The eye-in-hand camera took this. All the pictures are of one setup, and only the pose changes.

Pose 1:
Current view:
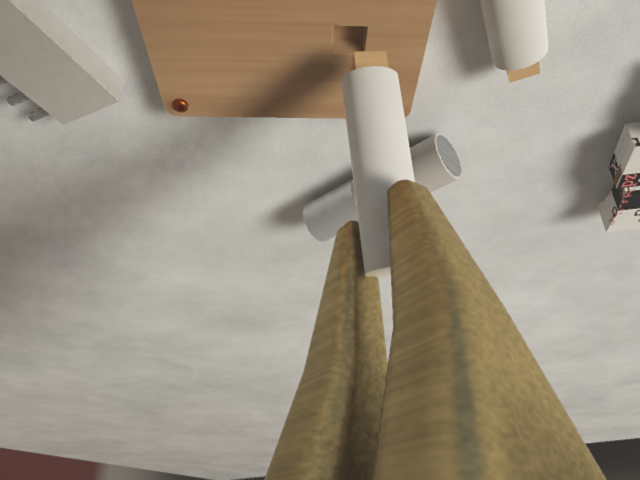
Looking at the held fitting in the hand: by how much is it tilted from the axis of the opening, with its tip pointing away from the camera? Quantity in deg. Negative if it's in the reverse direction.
-16

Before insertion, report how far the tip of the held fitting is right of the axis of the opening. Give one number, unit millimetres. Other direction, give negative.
+5

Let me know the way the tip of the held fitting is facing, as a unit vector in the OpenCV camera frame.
[-0.10, -0.96, 0.27]

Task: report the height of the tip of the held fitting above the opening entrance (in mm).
8 mm

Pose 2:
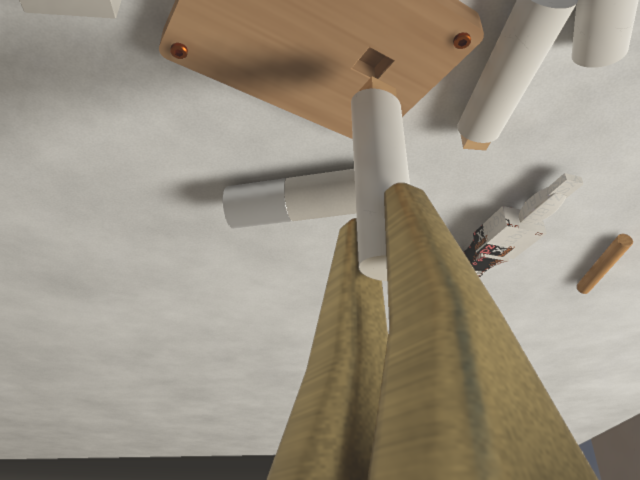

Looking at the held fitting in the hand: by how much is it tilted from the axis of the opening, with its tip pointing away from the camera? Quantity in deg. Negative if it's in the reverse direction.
0

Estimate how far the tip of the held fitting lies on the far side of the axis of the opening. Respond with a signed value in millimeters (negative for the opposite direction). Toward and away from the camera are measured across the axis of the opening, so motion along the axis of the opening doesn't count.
0

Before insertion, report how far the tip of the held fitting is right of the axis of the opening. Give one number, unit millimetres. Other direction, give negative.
0

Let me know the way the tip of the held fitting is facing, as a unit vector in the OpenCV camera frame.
[-0.01, -0.86, 0.52]

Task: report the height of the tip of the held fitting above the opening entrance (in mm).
11 mm

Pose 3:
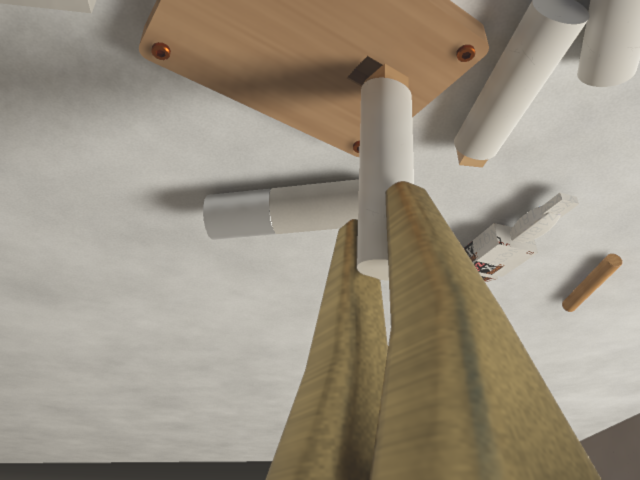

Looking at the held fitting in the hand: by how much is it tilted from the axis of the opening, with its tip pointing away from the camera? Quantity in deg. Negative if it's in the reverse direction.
-5

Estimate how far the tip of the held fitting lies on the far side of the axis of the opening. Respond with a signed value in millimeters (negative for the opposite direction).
+1

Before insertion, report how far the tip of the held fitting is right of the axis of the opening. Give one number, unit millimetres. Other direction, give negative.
+5

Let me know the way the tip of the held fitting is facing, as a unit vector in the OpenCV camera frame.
[0.05, -0.90, 0.42]

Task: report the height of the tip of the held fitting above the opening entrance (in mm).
1 mm

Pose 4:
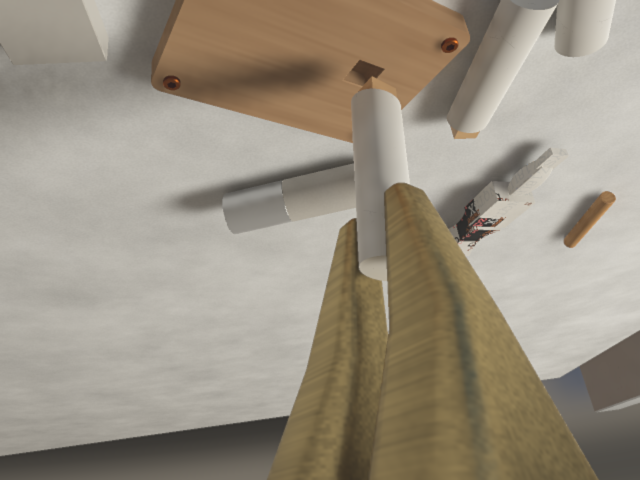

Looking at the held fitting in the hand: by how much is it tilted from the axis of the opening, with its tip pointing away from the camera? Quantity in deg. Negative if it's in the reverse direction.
+6

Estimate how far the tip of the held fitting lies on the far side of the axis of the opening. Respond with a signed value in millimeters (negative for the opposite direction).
-4

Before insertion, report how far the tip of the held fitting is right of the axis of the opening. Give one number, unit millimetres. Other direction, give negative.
+2

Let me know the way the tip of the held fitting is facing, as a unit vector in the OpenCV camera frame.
[-0.01, -0.86, 0.52]

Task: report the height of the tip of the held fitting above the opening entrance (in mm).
11 mm

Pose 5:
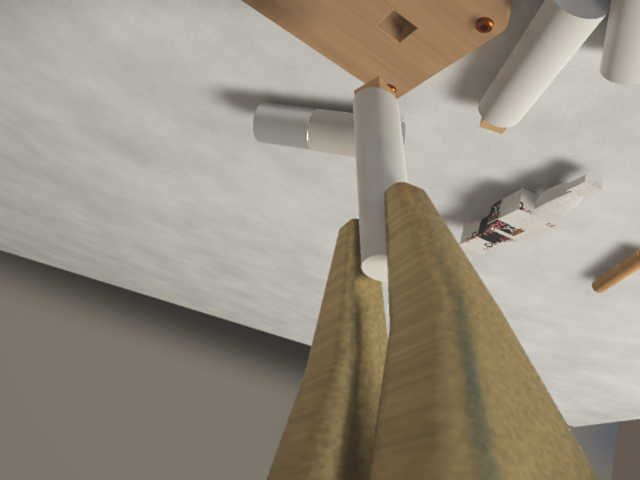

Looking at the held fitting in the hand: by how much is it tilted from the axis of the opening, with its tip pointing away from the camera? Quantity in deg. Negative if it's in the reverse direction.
+13

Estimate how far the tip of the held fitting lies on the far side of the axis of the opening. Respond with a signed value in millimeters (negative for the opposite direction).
0

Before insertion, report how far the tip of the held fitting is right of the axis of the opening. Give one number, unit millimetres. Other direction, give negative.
0

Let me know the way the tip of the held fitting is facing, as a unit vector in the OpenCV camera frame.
[-0.01, -0.86, 0.52]

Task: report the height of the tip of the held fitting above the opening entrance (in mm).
25 mm

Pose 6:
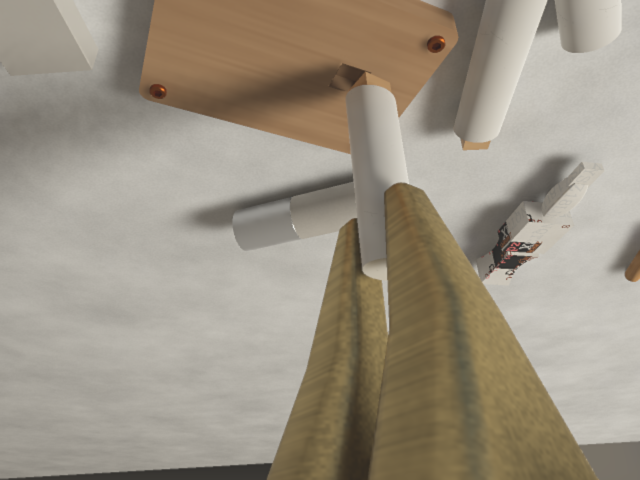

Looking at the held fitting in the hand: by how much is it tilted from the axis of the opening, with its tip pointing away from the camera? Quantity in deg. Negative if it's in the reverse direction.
-3

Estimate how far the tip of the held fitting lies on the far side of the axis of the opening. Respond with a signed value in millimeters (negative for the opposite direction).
-2

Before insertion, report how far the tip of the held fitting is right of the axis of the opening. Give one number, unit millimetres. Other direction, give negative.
+6

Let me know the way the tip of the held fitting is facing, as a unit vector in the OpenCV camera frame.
[-0.05, -0.88, 0.48]

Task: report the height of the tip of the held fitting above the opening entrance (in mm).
5 mm

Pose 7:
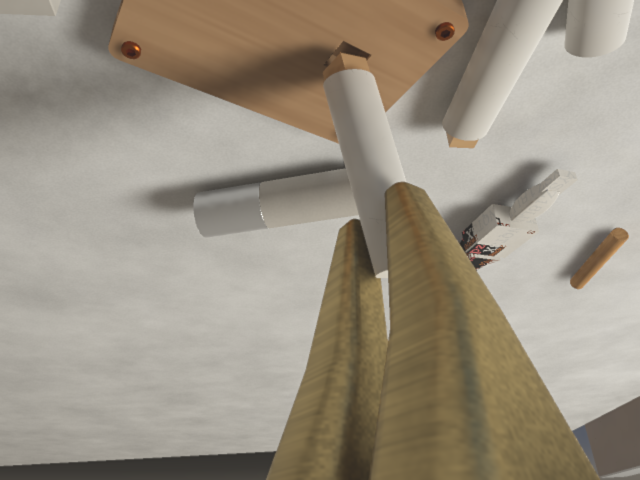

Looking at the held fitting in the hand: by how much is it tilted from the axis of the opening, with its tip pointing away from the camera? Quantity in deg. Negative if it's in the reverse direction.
-15

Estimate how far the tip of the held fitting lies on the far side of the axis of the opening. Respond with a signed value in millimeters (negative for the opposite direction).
-1

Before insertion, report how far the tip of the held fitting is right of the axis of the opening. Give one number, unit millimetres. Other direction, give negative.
-1

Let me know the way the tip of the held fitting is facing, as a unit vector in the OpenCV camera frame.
[-0.24, -0.94, 0.26]

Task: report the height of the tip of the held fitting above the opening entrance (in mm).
3 mm

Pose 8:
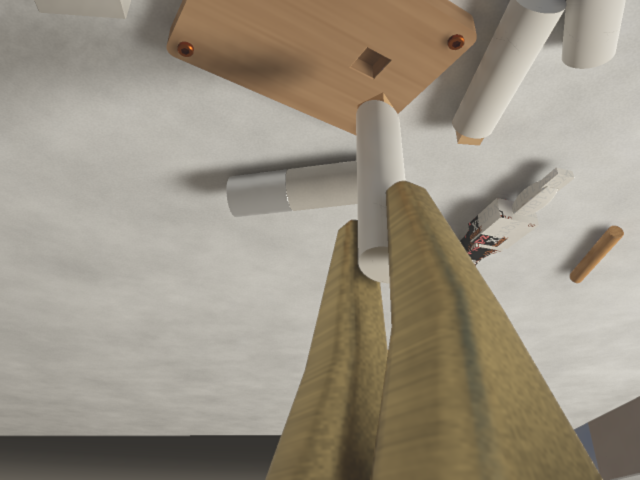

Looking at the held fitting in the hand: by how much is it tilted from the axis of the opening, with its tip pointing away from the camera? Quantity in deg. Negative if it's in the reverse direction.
+9

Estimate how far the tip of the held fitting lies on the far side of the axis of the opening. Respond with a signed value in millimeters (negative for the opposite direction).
+1

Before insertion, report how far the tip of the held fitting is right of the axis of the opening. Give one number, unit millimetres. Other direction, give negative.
+1

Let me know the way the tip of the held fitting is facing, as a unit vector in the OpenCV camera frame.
[0.03, -0.78, 0.63]

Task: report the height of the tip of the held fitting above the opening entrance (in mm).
18 mm
